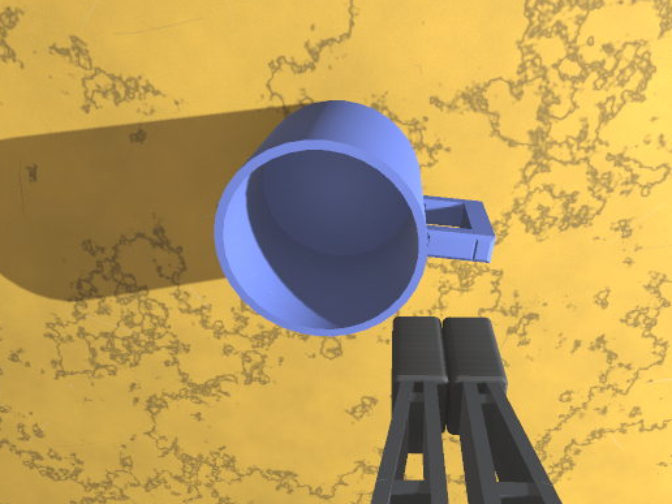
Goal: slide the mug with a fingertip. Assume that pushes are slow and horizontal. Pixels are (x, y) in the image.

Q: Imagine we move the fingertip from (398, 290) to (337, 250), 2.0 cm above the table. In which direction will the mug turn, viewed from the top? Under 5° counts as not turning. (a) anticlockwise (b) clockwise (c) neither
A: b
